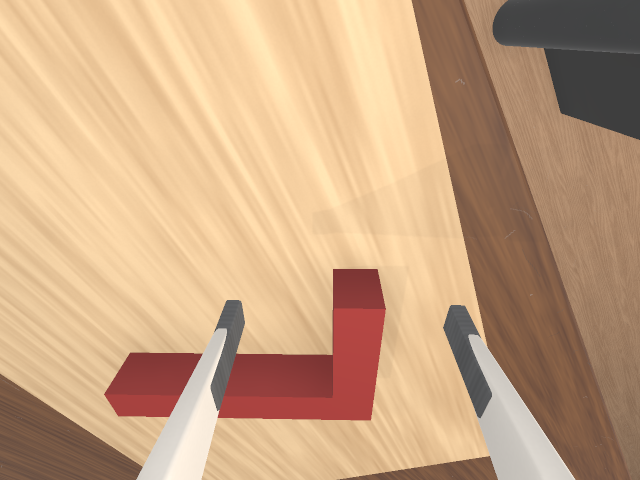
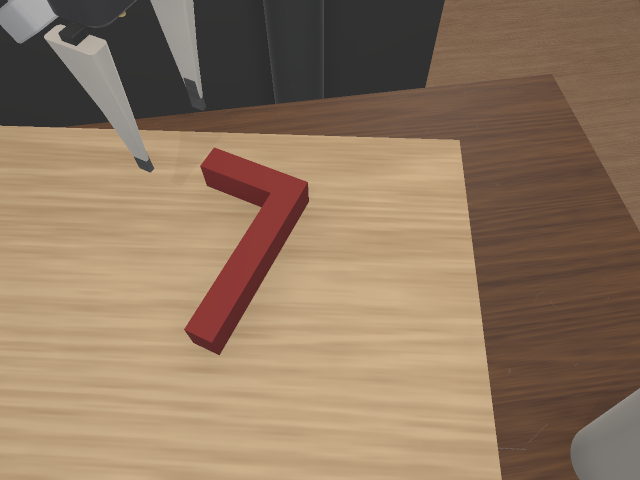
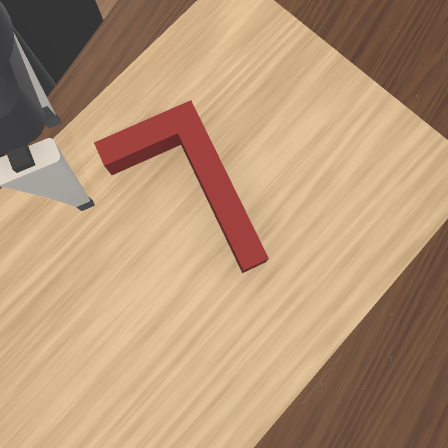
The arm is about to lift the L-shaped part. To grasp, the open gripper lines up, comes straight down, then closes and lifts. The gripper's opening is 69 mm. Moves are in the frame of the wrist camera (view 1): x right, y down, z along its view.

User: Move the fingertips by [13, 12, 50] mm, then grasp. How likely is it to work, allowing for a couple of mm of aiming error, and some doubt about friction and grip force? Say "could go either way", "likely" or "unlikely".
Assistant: likely

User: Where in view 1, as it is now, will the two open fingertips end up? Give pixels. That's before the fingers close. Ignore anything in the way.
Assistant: [294, 313] and [433, 316]

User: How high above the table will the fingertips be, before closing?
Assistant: 16 mm

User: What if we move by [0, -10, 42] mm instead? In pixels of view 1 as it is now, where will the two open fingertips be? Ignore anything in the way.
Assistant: [264, 271] and [410, 274]

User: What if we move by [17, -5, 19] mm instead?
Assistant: [297, 288] and [470, 291]
